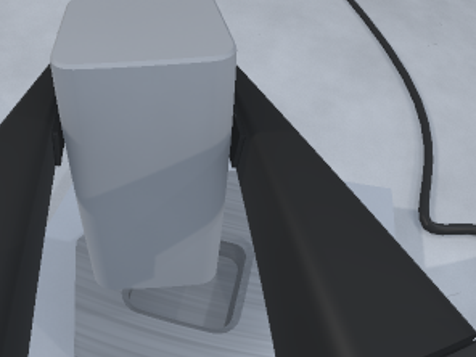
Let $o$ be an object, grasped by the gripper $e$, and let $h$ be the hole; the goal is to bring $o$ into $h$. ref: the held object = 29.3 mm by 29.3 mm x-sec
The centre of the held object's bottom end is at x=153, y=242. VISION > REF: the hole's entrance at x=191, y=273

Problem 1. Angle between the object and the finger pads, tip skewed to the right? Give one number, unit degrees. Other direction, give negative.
6
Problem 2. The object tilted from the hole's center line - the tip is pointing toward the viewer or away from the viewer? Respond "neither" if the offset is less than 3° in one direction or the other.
toward
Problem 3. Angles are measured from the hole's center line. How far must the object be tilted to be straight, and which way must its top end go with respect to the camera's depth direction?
6 degrees, top end toward the camera
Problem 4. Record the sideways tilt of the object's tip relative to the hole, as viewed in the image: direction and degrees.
Right, 9°
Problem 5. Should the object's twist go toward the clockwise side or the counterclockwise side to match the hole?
clockwise
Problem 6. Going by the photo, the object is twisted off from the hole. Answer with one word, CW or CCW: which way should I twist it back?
CW
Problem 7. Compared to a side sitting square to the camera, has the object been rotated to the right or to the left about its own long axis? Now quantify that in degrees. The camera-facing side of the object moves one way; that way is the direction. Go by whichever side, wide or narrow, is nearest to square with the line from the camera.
0°
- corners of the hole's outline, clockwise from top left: x=157, y=219, x=250, y=243, x=229, y=330, x=124, y=302
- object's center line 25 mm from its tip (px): x=150, y=178
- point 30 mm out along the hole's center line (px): x=211, y=225
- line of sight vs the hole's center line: 25°
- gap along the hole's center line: 17.8 mm
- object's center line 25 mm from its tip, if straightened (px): x=164, y=191
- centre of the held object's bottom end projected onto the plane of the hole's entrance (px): x=147, y=268
